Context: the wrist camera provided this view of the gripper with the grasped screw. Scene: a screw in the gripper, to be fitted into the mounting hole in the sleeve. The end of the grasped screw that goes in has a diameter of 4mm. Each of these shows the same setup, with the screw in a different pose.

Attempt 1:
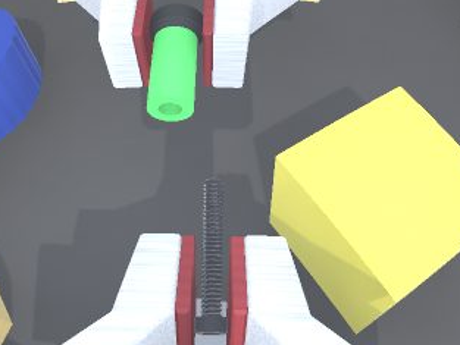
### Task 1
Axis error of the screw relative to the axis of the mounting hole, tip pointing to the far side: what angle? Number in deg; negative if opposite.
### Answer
3.1
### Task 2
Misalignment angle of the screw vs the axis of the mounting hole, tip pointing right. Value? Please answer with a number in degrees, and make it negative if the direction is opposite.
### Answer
-0.1
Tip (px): (213, 182)
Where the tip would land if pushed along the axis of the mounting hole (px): (215, 109)
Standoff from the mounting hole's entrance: 17 mm

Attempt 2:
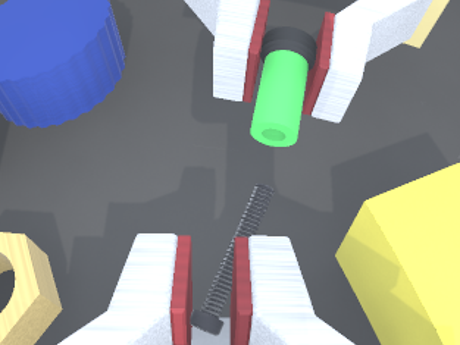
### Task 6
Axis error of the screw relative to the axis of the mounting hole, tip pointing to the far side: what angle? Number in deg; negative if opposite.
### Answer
-0.2
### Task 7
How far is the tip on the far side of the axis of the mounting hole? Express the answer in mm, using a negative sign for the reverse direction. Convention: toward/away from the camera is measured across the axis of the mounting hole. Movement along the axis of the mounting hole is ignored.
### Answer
-3
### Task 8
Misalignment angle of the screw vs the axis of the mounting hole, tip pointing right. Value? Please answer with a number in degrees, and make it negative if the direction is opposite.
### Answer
12.1
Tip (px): (265, 188)
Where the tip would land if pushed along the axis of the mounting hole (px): (276, 128)
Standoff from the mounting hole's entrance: 14 mm

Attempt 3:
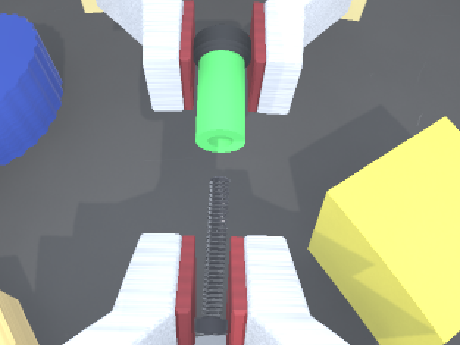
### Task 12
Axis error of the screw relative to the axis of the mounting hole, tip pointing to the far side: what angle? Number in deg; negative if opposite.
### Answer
-1.1
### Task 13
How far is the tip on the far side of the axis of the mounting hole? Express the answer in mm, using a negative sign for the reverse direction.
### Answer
-1
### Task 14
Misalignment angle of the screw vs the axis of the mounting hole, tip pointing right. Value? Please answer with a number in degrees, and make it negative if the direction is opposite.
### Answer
2.1
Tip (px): (220, 179)
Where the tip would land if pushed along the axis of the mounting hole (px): (220, 140)
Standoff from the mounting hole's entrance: 9 mm

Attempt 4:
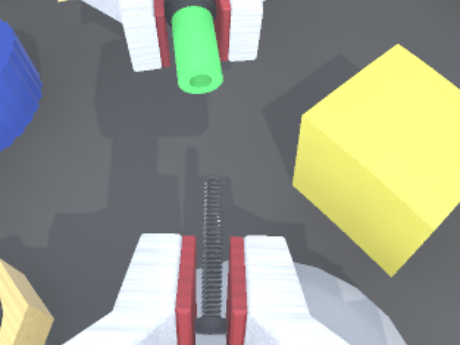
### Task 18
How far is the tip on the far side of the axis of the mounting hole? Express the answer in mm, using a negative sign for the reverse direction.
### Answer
-3
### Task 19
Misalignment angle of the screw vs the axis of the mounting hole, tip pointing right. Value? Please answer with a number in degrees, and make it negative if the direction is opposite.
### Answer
8.3
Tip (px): (214, 180)
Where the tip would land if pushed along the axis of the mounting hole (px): (199, 73)
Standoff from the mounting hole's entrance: 26 mm

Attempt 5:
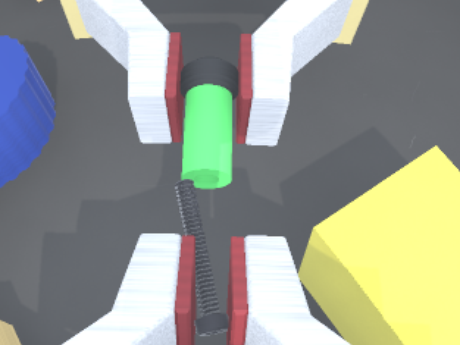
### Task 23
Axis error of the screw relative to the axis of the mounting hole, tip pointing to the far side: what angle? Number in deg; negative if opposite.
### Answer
2.9
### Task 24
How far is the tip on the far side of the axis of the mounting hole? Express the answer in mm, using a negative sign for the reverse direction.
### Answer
-2
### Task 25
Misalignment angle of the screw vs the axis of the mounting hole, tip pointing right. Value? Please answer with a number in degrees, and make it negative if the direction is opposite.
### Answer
-12.5
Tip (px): (184, 183)
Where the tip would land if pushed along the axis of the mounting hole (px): (184, 175)
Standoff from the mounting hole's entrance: 2 mm

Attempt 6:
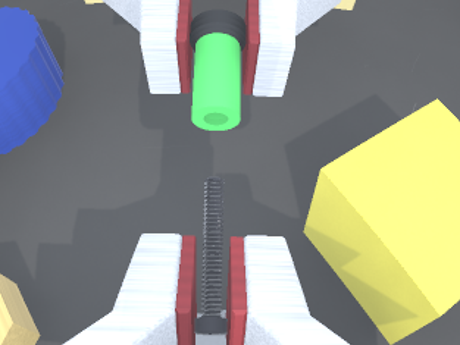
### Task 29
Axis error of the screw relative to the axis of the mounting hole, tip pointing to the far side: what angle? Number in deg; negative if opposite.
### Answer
0.0
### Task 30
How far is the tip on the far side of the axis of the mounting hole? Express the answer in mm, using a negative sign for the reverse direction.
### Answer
0
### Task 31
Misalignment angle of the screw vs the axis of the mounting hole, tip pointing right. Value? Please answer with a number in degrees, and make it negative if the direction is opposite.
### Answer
0.0
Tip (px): (214, 180)
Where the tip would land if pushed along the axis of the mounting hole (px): (215, 119)
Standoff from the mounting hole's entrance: 14 mm

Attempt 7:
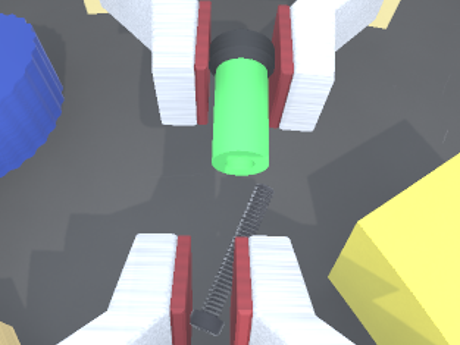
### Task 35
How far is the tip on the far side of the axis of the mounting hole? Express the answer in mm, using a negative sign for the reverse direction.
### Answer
9
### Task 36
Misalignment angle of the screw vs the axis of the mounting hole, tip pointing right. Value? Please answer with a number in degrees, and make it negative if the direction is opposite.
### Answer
21.7
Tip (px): (265, 188)
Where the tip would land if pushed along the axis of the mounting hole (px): (265, 184)
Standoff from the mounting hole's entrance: 1 mm
